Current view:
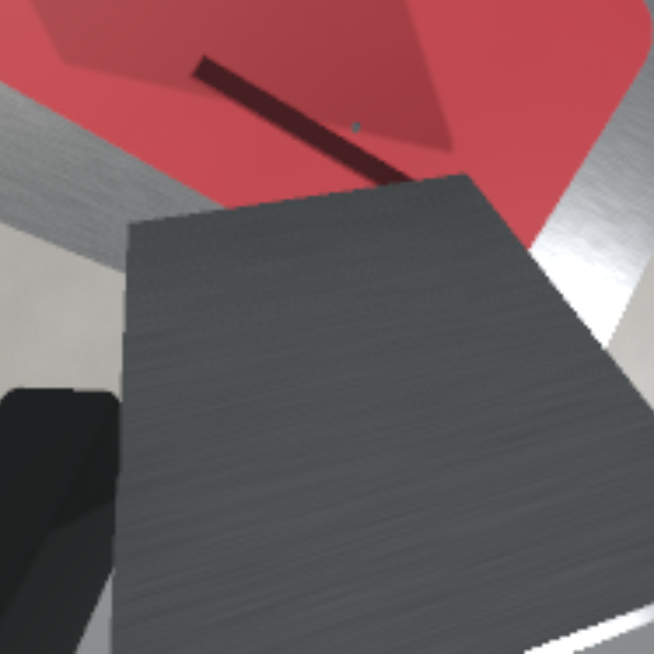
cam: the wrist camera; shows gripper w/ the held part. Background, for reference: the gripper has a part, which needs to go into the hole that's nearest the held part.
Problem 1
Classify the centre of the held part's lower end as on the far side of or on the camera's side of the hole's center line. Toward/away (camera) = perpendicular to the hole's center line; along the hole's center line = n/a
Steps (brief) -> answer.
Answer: Leading end at [309, 201], hole at [340, 150]
Gap along the axis ≈ 8.7 mm
Pushed straight in, it lands at [308, 179]
Its miss has a component of 25.1 px away from the camera
Scale that way ≈ 4.89 px/mm
Offset = 25.1 / 4.89 = 5.1 mm
Final answer: far side
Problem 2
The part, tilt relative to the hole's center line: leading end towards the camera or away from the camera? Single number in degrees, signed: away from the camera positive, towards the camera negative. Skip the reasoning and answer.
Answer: -3
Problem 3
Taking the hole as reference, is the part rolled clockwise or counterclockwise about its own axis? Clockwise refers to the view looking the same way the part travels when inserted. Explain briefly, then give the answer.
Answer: Across its leading end, its midline runs from [131, 227] to [463, 177]
Matched to the hole, that would run from [162, 131] to [438, 262]
So it's rolled about 32° counterclockwise
Final answer: counterclockwise
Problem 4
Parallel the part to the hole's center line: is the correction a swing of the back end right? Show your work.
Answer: Leading end at [309, 201]
50 mm back along its center line: [382, 399]
If it were straight, that would be at [311, 398]
The difference has a component of 71.5 px right
At about 7.86 px/mm, that's 71.5 / 7.86 = 9.1 mm
Its back end leans asin(9.1 / 50) = 10° that way, so its leading end points left
Final answer: no
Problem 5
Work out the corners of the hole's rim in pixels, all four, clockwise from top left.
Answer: [204, 57], [480, 219], [469, 238], [191, 76]
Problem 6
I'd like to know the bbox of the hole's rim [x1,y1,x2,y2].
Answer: [191, 57, 480, 238]
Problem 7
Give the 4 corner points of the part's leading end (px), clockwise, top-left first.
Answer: [131, 222], [463, 172], [463, 183], [131, 233]
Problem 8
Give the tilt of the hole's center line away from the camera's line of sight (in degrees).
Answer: 24
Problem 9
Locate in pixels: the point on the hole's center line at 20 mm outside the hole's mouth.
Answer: [345, 199]
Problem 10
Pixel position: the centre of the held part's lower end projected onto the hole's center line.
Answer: [342, 170]
